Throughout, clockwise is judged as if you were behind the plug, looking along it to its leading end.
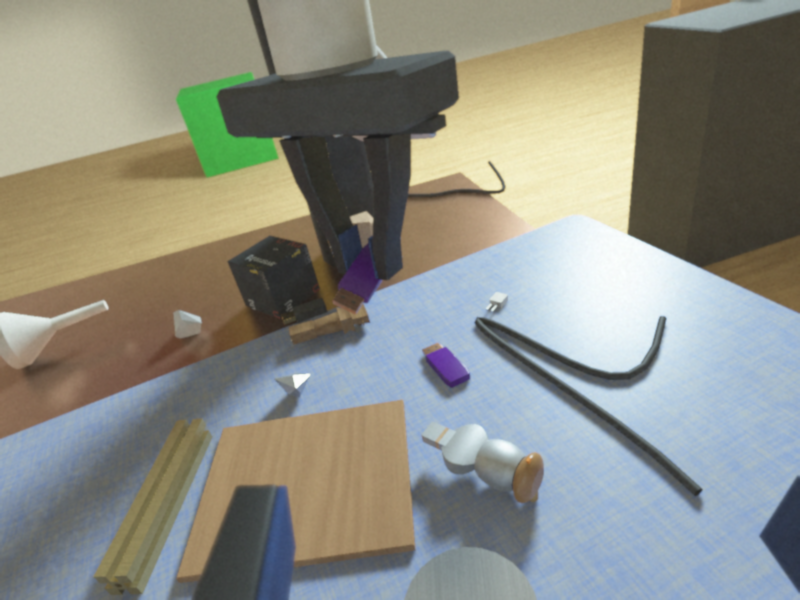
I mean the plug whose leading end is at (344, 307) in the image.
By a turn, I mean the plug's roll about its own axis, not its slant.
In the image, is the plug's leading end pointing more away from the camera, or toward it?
toward

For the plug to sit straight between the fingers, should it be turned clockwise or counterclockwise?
clockwise
